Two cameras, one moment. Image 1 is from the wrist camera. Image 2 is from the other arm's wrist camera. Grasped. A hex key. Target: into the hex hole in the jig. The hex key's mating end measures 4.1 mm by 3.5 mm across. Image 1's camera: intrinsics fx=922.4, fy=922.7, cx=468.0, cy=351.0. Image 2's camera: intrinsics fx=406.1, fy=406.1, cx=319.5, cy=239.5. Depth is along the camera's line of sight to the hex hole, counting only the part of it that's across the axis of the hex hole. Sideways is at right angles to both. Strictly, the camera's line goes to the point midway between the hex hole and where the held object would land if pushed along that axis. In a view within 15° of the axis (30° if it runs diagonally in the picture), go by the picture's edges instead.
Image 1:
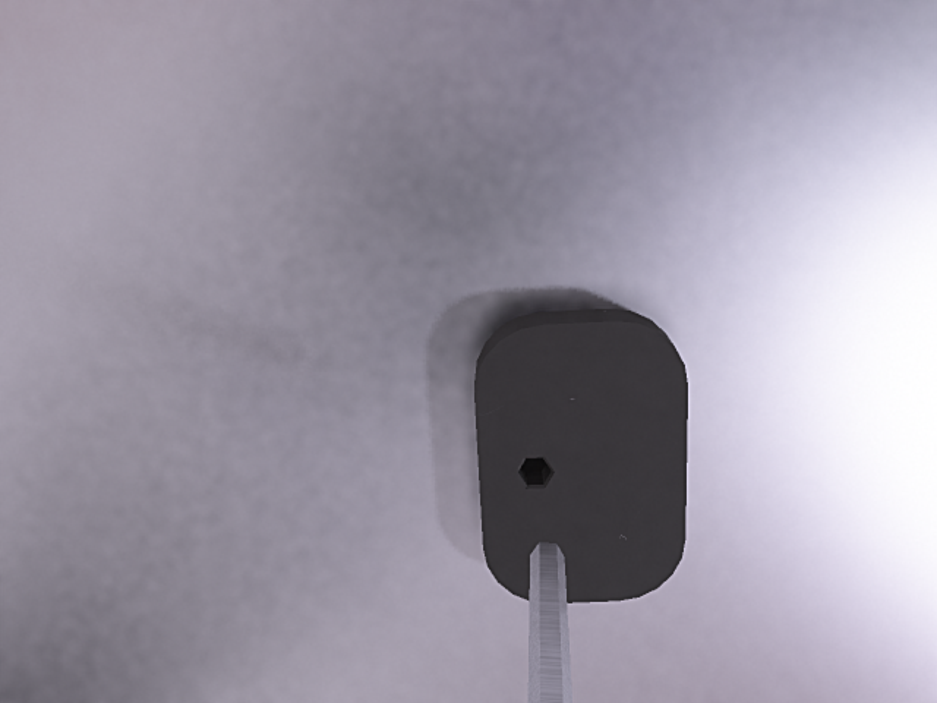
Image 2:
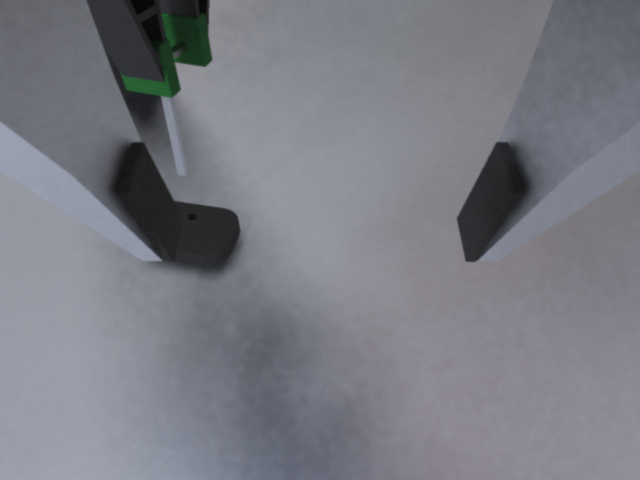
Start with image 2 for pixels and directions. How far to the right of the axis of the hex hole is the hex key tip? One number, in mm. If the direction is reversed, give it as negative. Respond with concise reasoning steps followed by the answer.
Tip at (182, 173), hex hole at (193, 216)
Gap along the axis ≈ 24.8 mm
Pushed straight in, it lands at (194, 216)
Its miss has a component of 1.2 px to the right
Scale that way ≈ 2.22 px/mm
Offset = 1.2 / 2.22 = 0.5 mm
Answer: +0.5
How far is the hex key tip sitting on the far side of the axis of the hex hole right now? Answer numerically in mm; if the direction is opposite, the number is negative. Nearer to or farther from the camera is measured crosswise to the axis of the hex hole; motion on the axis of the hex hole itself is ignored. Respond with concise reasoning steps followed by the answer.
Image 2: tip at (182, 173), hex hole at (193, 216)
Image 1: tip at (547, 555), hex hole at (534, 472)
Let g be the gap along the axis, d the offset away from image 2's camera, and s the offset to the right in image 2
s ≈ 0.6 mm
In image 2 it looks 18.2 mm out along the axis: 0.75 g + 0.67 d = 18.2
In image 1 it looks 0.2 mm across the axis (right is positive): -0.89 d - 0.46 s = 0.2
Solving: g = 24.7 mm, d = -0.5 mm
Answer: -0.5
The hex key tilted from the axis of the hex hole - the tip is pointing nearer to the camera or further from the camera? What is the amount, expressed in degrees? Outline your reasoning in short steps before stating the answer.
Tip at (182, 173)
30 mm back along its center line: (169, 106)
If it were straight, that would be at (165, 108)
The difference has a component of 1.4 px further from the camera
At about 1.35 px/mm, that's 1.4 / 1.35 = 1.0 mm
Its rear end leans asin(1.0 / 30) = 2° that way, so its tip points nearer to the camera
Answer: Nearer, 2°
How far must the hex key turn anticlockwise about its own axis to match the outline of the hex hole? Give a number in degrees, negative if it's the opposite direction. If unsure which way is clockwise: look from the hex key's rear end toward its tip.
+5
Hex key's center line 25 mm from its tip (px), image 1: (549, 686)
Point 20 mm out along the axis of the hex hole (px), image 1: (543, 540)
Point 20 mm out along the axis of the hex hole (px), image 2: (183, 182)
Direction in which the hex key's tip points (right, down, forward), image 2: [-0.06, 0.72, 0.69]
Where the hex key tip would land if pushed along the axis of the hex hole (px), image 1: (535, 467)
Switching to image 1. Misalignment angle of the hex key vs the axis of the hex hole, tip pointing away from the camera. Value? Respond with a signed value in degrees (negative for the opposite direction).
+2
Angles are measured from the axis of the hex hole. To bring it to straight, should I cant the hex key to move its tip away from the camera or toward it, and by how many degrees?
Tip toward the camera, 2°
